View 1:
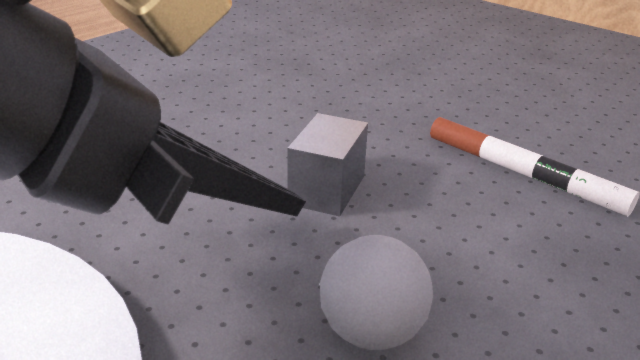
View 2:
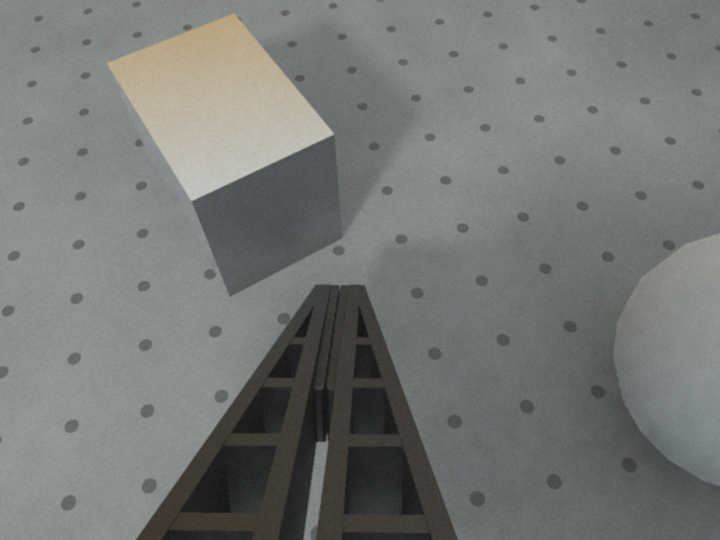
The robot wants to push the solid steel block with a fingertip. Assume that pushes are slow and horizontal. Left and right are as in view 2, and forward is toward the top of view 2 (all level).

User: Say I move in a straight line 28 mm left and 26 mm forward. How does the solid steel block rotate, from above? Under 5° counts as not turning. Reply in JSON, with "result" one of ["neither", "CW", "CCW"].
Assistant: {"result": "CW"}

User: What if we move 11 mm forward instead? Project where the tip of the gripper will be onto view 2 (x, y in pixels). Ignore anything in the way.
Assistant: [341, 260]
